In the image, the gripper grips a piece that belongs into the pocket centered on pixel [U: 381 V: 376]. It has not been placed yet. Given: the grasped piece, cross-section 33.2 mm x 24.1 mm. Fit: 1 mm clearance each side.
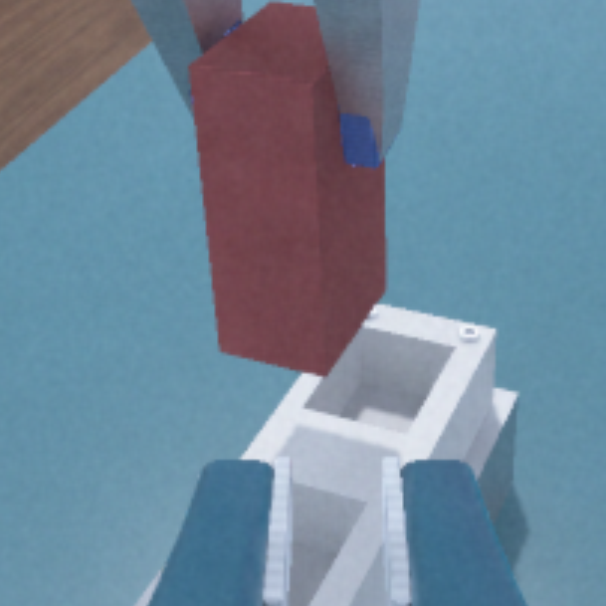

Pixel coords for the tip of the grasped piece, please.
(305, 321)

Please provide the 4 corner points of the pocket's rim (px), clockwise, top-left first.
(359, 325), (456, 346), (406, 434), (301, 407)

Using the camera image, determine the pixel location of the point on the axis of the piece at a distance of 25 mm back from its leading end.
(299, 221)

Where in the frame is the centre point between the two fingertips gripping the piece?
(299, 133)

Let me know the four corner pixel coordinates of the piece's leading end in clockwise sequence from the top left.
(288, 272), (384, 292), (325, 377), (222, 352)

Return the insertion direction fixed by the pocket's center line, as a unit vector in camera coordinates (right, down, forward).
[0.03, 0.83, 0.55]

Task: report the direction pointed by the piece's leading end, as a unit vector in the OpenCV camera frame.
[0.03, 0.83, 0.55]

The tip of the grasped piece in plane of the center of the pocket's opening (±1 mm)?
No

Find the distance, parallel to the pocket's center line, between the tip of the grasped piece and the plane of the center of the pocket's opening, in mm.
30 mm

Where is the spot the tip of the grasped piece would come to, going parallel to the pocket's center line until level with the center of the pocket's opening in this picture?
(311, 428)

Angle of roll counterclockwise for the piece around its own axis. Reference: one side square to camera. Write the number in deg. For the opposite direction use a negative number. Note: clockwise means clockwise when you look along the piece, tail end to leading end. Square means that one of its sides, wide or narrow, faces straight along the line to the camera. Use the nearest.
-26

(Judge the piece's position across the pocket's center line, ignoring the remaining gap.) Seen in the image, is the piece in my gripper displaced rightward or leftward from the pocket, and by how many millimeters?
Leftward, 17 mm

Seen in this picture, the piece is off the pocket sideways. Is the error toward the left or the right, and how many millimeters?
Toward the left, 17 mm

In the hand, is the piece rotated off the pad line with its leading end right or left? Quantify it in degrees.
0 degrees

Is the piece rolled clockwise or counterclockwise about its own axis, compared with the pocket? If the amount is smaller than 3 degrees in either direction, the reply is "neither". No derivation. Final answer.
neither

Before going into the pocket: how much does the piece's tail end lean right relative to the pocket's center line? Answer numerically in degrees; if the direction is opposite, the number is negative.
0

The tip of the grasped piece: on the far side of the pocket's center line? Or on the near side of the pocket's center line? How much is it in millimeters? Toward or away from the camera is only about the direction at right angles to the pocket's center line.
18 mm to the near side

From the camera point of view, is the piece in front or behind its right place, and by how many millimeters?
In front, 18 mm
